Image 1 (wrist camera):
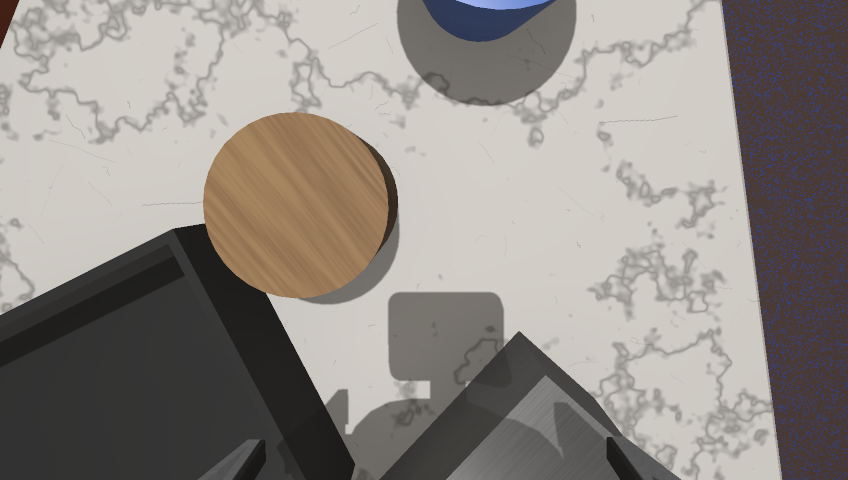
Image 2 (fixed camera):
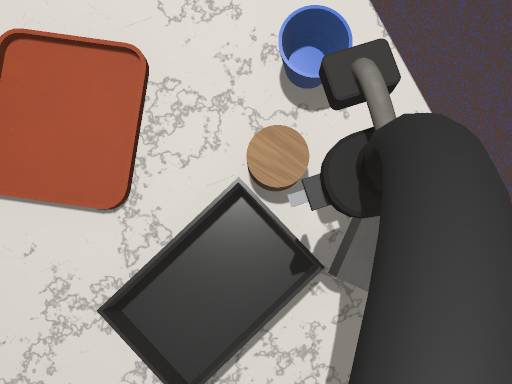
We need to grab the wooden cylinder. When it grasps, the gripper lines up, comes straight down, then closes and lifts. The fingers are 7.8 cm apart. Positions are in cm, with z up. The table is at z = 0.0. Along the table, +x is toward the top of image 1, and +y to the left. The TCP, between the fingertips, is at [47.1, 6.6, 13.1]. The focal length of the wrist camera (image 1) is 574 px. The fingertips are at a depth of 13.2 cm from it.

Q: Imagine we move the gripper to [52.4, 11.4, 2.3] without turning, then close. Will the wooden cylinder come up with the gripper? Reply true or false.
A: true

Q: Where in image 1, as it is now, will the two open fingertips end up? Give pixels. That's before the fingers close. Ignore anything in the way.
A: [221, 204] and [411, 201]

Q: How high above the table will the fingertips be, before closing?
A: 2.3 cm
